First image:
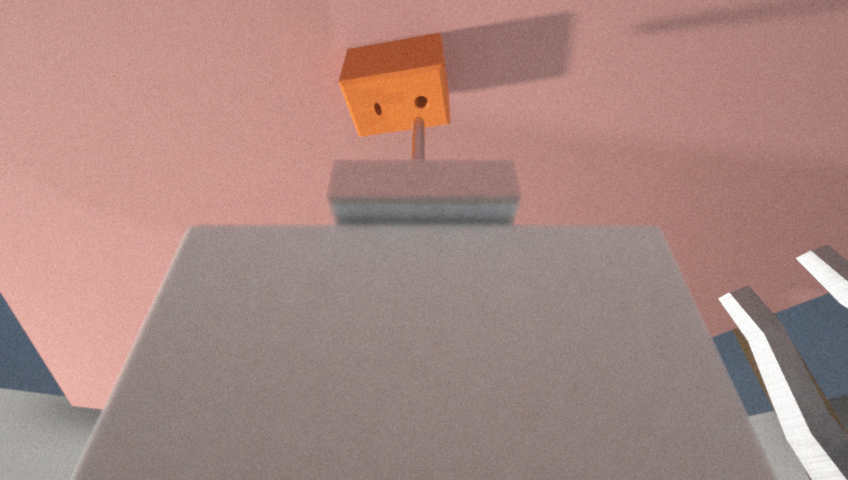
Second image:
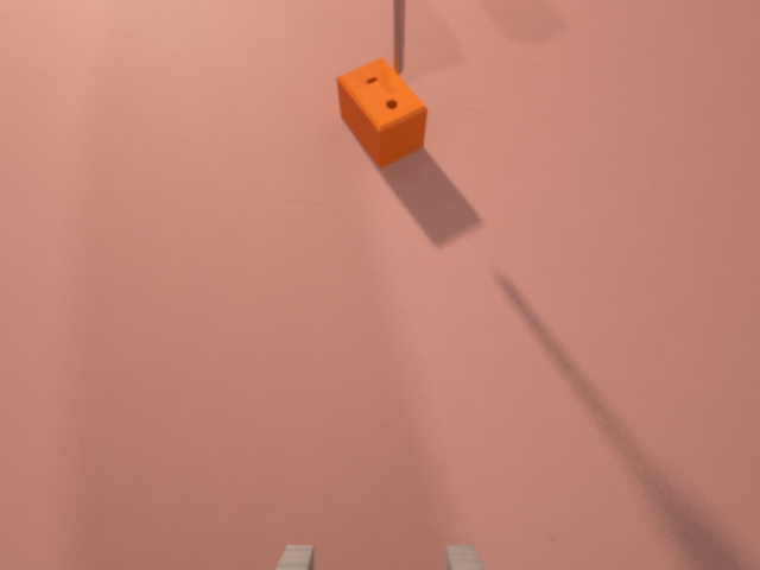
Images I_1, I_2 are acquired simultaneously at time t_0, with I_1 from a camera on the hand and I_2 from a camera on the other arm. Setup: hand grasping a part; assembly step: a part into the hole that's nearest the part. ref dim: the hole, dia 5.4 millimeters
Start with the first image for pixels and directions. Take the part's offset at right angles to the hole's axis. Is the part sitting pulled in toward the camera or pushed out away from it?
Pulled in toward the camera, 3.3 mm.
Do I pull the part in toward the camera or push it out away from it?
Push it out away from the camera, 3.3 mm.
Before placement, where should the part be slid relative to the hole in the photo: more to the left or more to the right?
It should be slid more to the right.
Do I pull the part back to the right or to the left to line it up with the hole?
right
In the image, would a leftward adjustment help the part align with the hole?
No
